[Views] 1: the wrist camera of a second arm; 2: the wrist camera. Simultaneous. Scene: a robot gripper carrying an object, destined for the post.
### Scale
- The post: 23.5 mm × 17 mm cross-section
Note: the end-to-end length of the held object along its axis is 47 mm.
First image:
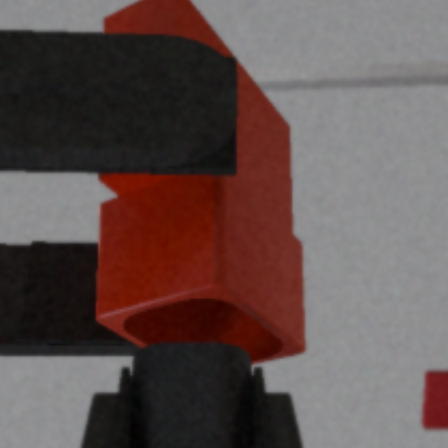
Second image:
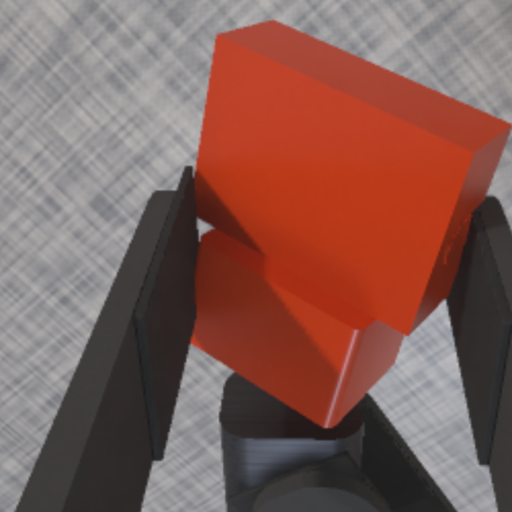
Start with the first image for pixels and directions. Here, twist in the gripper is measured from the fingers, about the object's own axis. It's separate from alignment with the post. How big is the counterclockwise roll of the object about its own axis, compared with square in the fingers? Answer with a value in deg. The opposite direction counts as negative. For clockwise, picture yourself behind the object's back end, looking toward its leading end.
-32
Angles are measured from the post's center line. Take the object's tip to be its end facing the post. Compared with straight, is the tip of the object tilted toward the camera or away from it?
The tip is tilted 12° away from the camera.
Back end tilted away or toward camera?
toward
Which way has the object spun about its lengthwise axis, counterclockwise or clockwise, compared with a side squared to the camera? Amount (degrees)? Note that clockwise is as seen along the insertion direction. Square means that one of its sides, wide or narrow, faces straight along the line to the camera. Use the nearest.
31 degrees clockwise
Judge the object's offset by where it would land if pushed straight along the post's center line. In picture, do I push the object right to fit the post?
No
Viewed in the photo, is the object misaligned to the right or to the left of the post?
Right
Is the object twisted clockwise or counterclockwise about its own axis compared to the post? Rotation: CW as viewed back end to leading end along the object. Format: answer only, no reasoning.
clockwise
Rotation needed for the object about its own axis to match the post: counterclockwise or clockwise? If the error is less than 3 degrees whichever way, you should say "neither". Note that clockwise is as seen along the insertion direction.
counterclockwise
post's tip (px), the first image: (191, 387)
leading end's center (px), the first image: (205, 337)
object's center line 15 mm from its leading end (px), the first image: (205, 249)
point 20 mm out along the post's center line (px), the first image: (191, 281)
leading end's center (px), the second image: (291, 349)
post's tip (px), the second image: (292, 401)
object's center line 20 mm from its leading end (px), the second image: (318, 248)
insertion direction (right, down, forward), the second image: [-0.02, 0.84, 0.55]
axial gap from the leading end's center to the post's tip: 9.3 mm
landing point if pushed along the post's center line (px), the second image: (291, 392)
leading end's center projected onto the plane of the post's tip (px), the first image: (205, 388)
